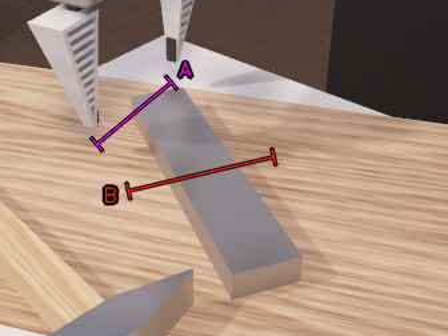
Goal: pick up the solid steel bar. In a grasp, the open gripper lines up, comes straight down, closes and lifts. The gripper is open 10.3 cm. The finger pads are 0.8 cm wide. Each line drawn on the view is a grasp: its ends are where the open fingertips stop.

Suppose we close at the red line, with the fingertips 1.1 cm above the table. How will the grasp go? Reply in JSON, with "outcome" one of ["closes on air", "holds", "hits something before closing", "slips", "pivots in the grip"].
{"outcome": "holds"}
